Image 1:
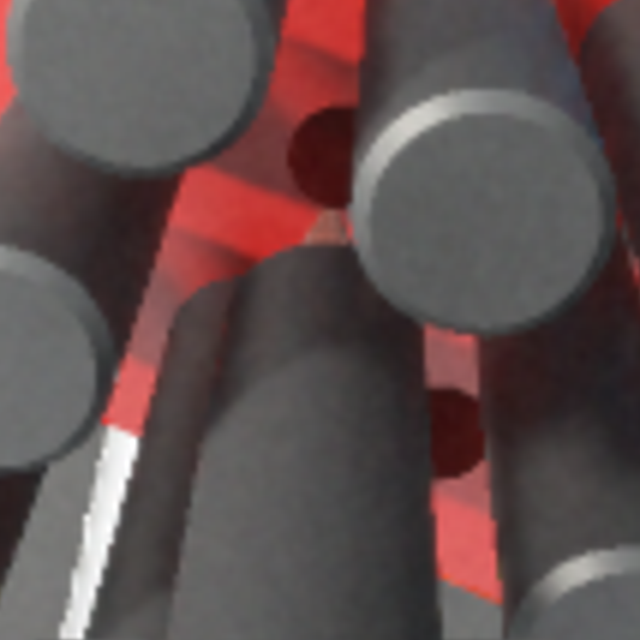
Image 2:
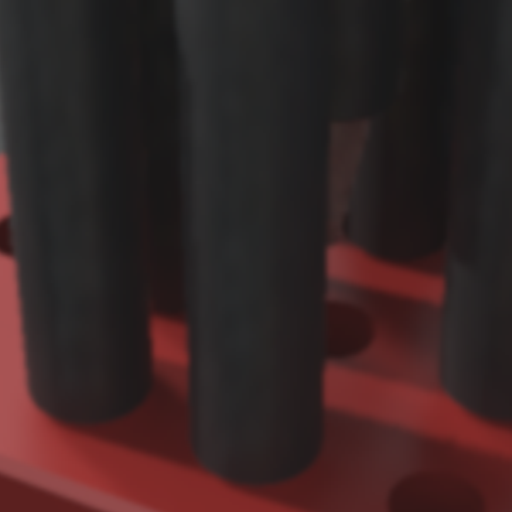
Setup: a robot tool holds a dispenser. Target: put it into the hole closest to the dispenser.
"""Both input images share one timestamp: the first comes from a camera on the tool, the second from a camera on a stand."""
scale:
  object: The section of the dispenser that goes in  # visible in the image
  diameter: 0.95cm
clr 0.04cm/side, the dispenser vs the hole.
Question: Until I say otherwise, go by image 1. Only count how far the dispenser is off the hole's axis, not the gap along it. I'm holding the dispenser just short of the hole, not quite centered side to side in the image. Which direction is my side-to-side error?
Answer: Leftward.
